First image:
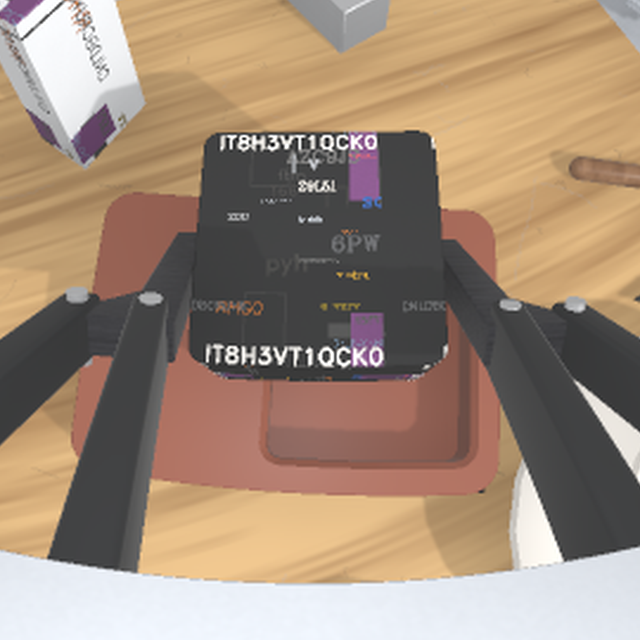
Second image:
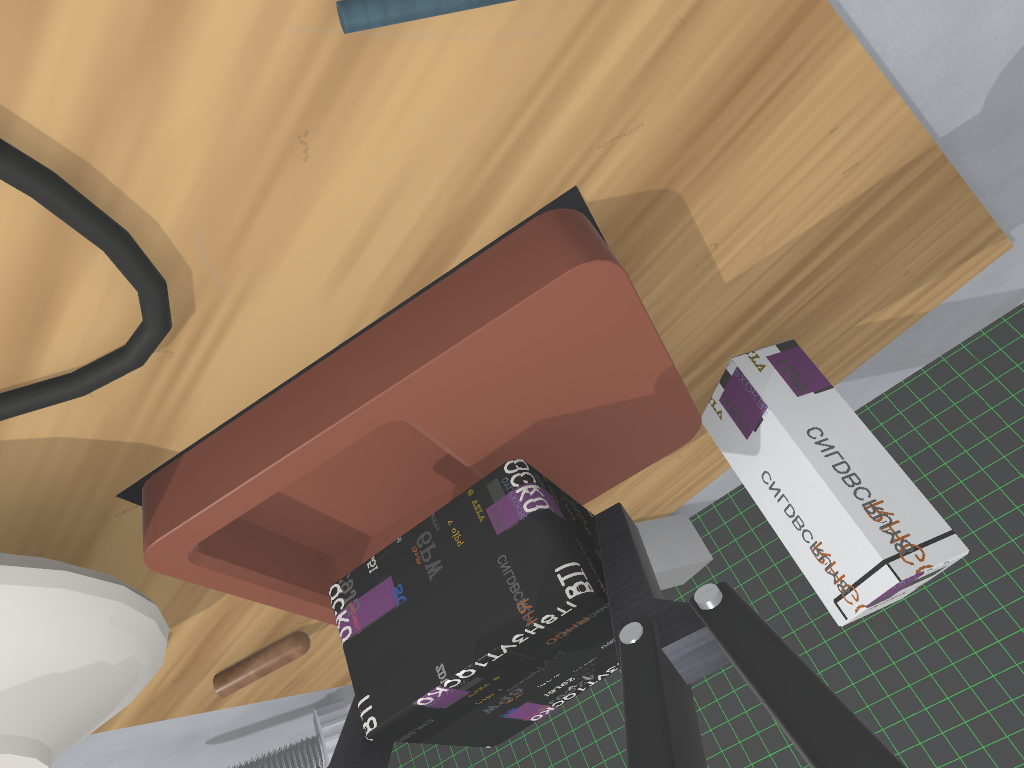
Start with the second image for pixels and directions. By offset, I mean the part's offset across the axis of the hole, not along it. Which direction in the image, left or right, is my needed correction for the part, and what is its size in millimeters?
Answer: Left, 24.2 mm
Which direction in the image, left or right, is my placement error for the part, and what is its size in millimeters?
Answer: Right, 24.2 mm
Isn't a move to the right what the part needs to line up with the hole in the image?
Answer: No
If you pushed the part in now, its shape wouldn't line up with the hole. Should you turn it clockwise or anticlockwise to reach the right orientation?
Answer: Turn it clockwise.
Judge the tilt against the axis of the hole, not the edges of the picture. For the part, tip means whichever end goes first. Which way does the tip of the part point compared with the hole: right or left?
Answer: Left
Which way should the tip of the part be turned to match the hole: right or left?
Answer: Right
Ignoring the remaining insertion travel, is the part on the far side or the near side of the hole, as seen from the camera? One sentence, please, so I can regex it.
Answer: It is on the far side.
